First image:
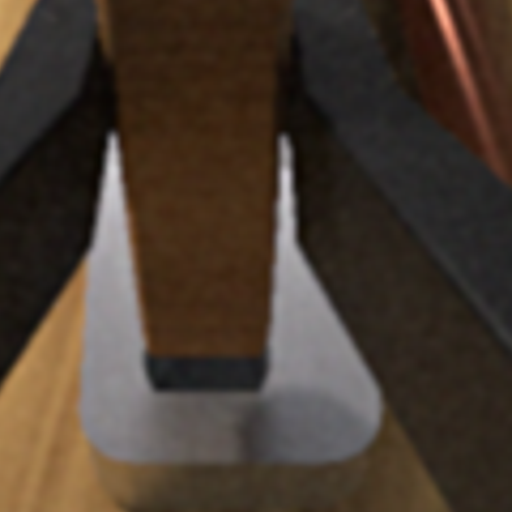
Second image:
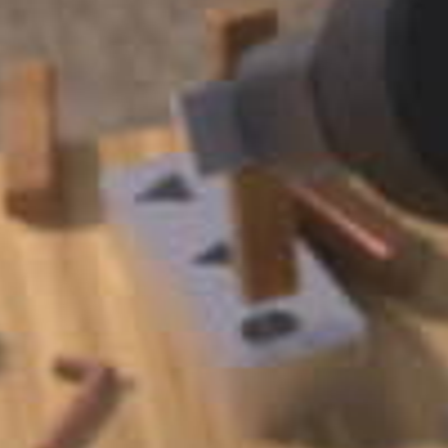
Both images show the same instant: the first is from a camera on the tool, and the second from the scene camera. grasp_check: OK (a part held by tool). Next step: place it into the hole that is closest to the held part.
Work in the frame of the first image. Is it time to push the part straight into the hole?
Yes. It's lined up and straight, so guide it straight in.
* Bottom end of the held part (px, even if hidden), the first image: (206, 325)
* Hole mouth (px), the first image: (207, 358)
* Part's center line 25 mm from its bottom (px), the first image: (203, 237)
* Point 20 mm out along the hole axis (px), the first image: (205, 297)
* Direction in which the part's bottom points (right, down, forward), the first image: [0.01, 0.65, 0.76]
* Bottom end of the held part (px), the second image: (269, 293)
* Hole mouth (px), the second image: (271, 328)
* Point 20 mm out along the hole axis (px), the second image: (266, 267)
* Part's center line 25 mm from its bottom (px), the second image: (261, 215)
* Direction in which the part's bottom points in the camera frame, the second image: [0.07, 0.83, 0.56]
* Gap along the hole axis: 11.5 mm
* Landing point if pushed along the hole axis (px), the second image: (272, 328)
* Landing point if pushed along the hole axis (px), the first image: (207, 358)
